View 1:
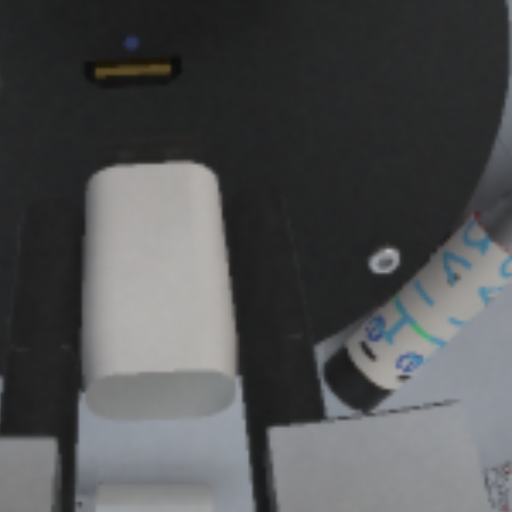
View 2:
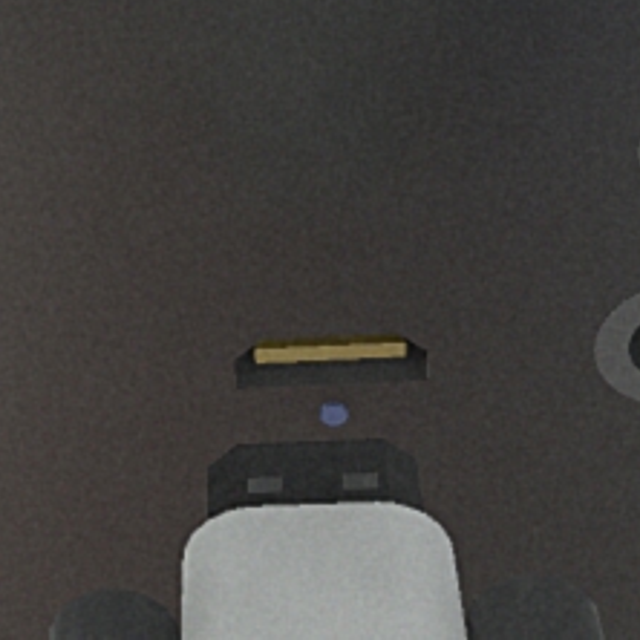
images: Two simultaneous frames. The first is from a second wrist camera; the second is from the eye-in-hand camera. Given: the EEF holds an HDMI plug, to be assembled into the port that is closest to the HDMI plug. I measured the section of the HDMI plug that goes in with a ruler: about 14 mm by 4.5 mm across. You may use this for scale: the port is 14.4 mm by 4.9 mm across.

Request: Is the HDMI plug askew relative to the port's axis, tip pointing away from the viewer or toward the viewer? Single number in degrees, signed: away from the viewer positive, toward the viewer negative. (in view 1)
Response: -7

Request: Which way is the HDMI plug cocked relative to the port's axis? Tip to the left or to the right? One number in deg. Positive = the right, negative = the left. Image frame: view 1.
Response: 0

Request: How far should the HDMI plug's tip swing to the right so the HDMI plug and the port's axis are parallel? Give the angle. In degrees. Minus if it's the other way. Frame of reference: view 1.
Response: 0

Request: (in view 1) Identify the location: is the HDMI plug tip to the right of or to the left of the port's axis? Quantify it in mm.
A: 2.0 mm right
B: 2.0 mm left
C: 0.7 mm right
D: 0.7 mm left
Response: A

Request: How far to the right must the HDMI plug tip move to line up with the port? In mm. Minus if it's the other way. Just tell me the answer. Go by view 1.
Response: -2.0

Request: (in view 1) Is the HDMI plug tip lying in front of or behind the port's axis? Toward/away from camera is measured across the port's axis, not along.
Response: behind
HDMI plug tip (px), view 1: (150, 145)
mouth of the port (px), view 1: (133, 73)
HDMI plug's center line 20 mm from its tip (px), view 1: (154, 250)
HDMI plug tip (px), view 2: (311, 465)
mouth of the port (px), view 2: (330, 360)
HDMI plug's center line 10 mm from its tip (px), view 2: (318, 576)
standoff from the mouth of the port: 13.6 mm
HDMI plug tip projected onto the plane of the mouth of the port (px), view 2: (301, 320)
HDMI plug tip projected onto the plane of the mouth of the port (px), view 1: (147, 96)
